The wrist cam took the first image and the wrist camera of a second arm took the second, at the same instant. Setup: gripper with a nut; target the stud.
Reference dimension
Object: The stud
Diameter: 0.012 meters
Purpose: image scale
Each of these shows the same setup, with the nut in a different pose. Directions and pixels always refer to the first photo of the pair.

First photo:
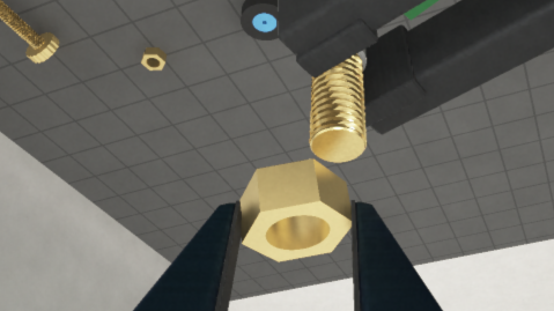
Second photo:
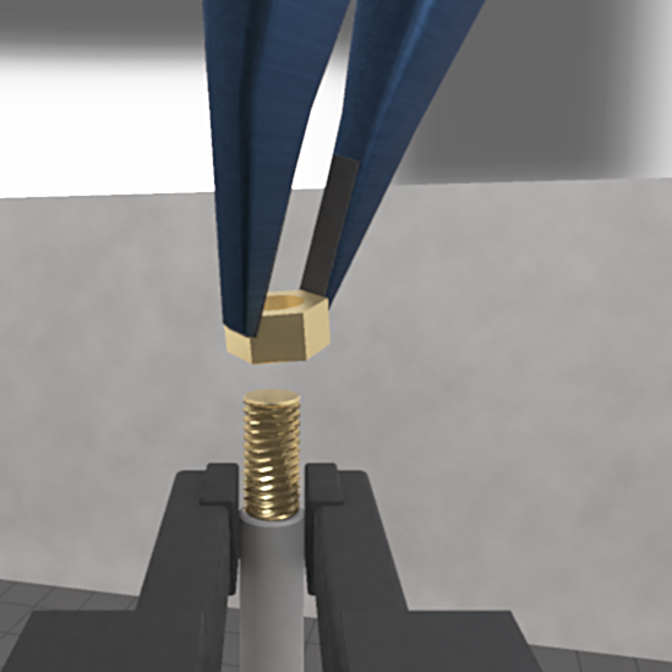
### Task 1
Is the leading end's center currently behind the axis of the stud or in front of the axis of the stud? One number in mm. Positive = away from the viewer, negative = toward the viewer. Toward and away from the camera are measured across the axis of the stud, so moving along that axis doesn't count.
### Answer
5.2

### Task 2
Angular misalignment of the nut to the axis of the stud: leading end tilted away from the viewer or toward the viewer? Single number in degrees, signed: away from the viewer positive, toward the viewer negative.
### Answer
1

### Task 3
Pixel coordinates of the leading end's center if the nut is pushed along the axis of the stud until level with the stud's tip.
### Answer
(293, 161)

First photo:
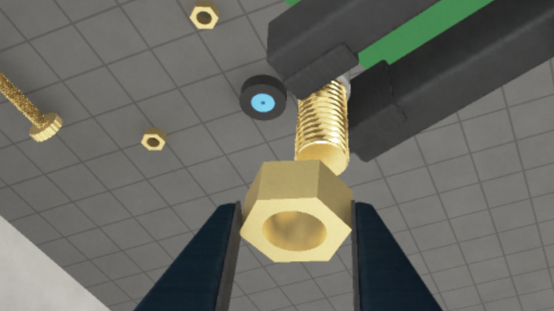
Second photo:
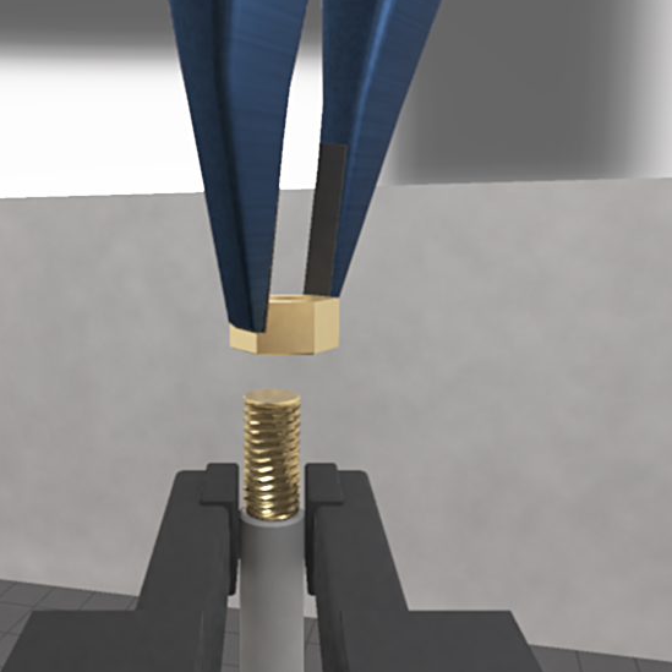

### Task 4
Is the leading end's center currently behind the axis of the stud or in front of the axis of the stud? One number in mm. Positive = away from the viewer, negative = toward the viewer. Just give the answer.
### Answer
0.3

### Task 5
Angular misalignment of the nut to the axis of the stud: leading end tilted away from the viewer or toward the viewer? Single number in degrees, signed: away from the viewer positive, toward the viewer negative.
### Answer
-2

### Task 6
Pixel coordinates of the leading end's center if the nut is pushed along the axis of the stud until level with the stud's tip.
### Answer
(300, 161)

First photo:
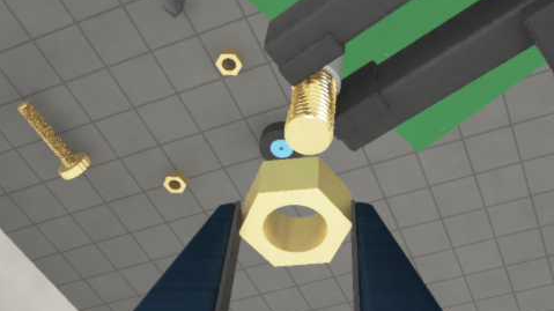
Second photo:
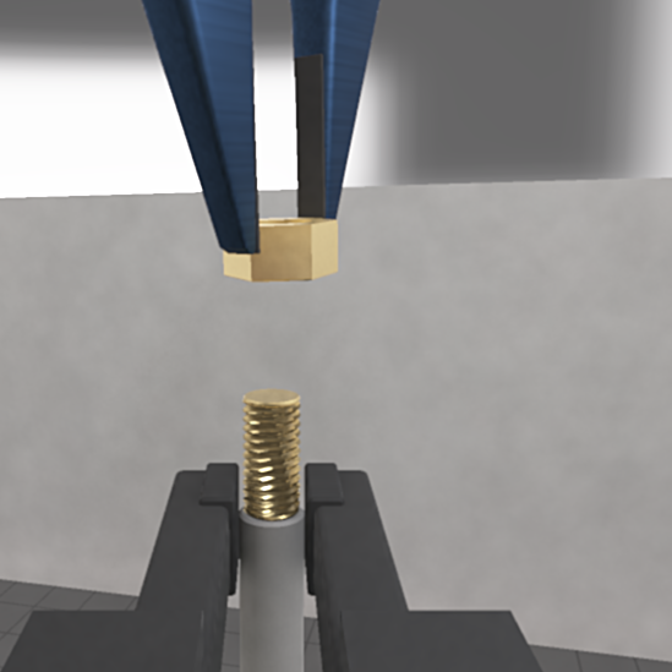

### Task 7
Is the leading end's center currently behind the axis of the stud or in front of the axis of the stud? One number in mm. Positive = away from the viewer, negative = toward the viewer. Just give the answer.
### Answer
-2.3

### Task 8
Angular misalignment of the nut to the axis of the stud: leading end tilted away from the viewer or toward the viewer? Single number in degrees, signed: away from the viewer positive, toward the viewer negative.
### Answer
0

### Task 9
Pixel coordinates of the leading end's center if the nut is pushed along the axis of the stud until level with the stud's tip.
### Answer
(308, 128)

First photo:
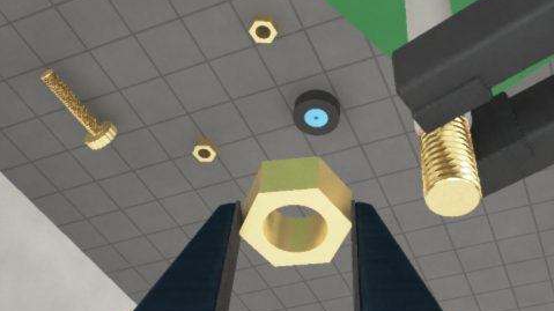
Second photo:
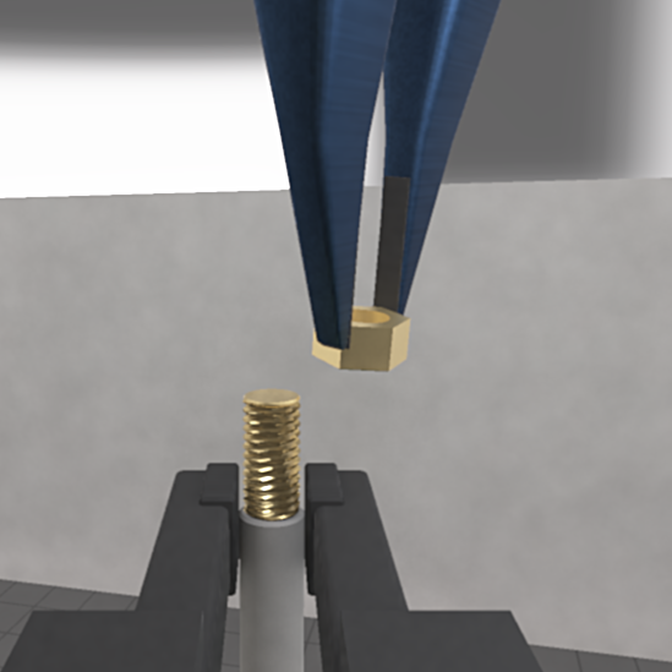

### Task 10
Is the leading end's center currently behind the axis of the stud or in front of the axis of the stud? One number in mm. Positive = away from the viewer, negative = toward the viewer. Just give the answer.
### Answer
-3.3

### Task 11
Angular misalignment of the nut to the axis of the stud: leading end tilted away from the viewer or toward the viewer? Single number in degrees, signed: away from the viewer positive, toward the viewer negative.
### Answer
6

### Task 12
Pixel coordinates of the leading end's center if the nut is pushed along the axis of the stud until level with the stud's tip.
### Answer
(298, 186)

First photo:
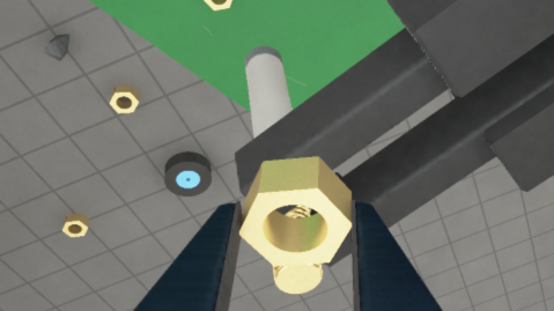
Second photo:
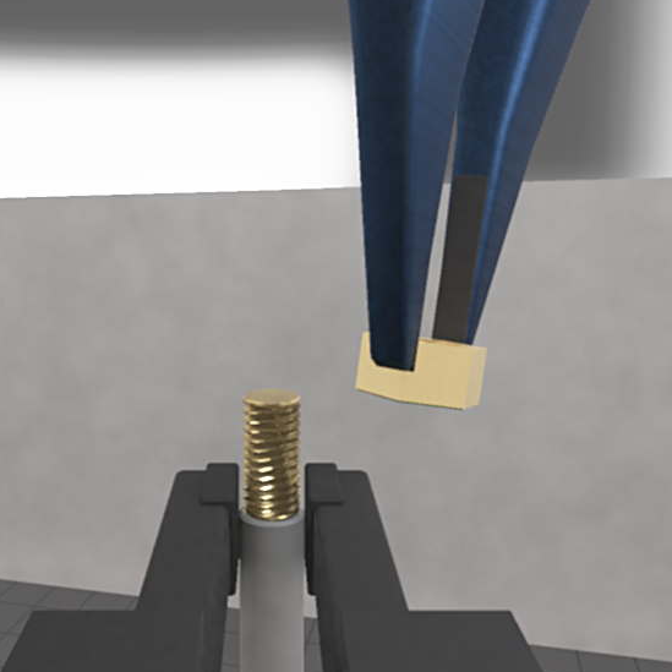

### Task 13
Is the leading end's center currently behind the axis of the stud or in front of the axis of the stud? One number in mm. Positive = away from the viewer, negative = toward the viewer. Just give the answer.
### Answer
-31.2

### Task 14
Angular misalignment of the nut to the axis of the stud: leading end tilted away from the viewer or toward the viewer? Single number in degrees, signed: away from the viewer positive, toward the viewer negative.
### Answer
3

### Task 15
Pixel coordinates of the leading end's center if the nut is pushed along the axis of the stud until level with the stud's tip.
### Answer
(295, 181)
